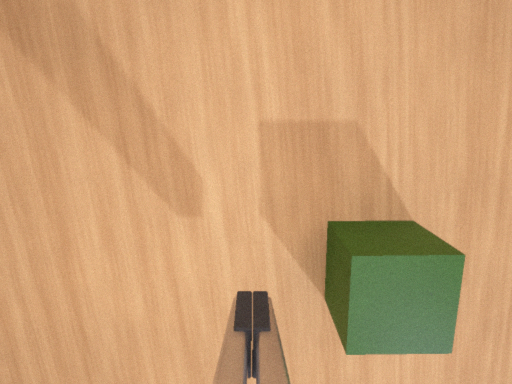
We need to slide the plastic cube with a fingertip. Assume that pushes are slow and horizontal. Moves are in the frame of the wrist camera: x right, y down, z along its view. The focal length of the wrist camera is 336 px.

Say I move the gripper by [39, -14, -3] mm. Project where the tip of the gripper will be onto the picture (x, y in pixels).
[360, 275]

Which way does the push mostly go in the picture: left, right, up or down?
right

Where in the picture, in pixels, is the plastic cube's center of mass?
[383, 280]

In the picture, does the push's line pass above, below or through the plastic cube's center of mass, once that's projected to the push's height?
Above it

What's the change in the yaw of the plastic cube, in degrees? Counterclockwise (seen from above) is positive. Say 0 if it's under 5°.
-11
